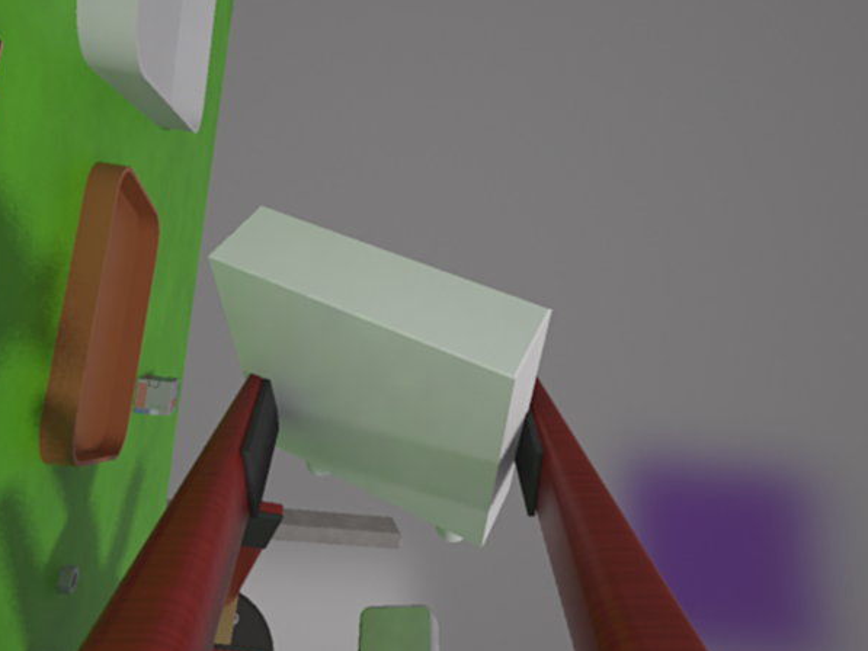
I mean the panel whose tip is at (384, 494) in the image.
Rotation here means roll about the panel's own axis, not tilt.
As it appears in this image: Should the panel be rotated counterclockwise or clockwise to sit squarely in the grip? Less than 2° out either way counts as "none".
counterclockwise
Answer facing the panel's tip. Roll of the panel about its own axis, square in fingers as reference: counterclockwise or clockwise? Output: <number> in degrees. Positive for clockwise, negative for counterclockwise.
-29
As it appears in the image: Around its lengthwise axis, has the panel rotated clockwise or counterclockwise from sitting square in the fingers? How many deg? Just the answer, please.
29° clockwise
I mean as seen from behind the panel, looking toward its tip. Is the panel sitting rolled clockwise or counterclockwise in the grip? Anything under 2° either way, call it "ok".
clockwise
